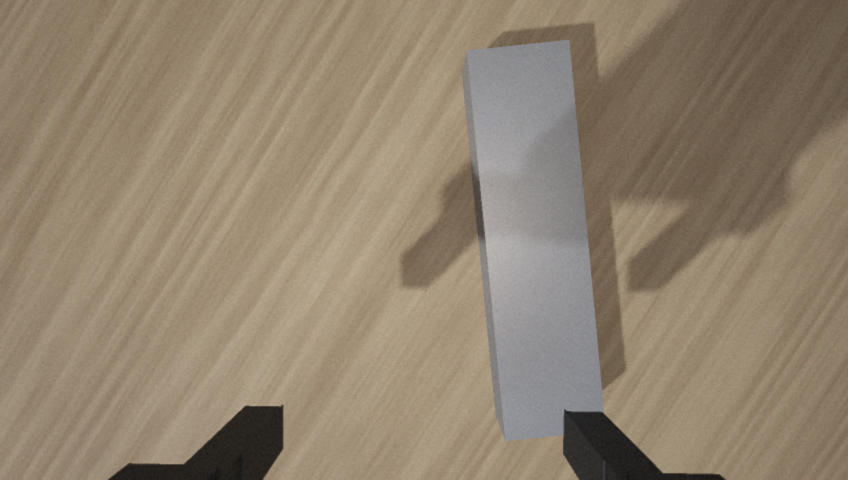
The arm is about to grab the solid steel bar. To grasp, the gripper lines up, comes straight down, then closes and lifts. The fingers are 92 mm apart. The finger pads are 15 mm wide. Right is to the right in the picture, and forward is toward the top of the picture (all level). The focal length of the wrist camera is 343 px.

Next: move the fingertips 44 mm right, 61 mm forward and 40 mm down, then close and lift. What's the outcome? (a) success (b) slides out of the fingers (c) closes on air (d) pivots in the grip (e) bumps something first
a

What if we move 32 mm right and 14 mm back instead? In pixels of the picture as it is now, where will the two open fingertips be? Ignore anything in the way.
[380, 468] and [660, 473]

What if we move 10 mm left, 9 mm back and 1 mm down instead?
[255, 451] and [531, 456]

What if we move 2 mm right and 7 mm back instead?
[290, 449] and [570, 454]

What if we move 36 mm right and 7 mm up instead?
[389, 440] and [689, 445]

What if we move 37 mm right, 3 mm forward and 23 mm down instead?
[401, 385] and [634, 389]

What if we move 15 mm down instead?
[299, 404] and [547, 408]

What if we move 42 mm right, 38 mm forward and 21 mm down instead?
[413, 300] and [651, 303]
